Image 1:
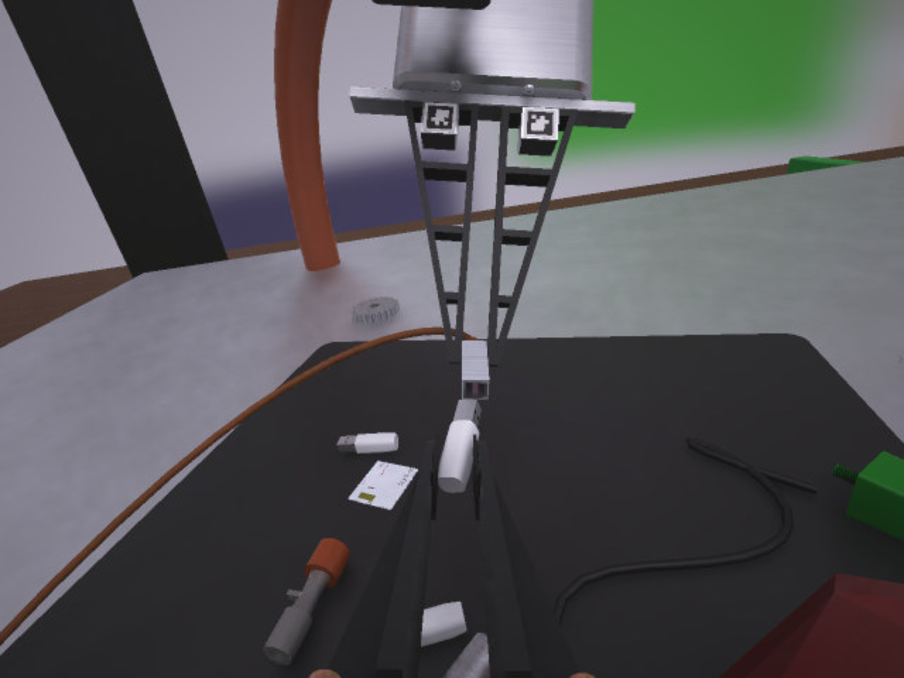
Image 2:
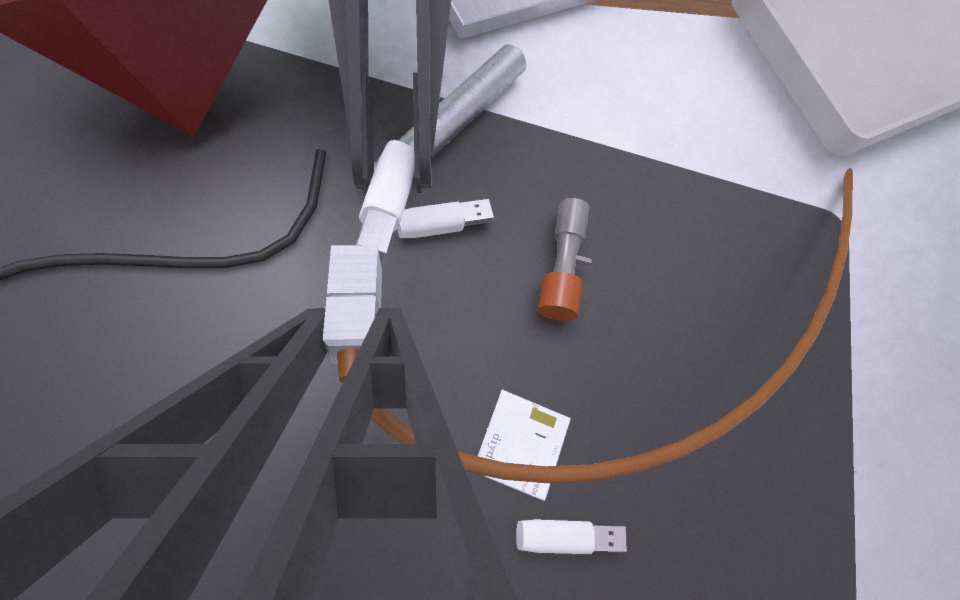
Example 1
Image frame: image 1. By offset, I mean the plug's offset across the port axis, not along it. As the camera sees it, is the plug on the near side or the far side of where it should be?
the far side
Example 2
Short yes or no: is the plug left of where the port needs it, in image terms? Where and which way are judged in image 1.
Yes
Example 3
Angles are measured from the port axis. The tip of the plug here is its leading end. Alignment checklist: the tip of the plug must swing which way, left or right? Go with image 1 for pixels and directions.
left
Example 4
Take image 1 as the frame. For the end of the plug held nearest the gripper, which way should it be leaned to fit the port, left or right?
right
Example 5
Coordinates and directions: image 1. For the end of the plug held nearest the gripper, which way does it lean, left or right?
left
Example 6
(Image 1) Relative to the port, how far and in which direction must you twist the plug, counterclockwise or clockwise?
Twist it 22° clockwise.
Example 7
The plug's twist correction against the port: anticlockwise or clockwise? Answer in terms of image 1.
The twist correction is clockwise.
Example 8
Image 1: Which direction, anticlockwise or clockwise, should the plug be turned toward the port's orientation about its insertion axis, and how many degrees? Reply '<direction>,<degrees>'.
clockwise,22
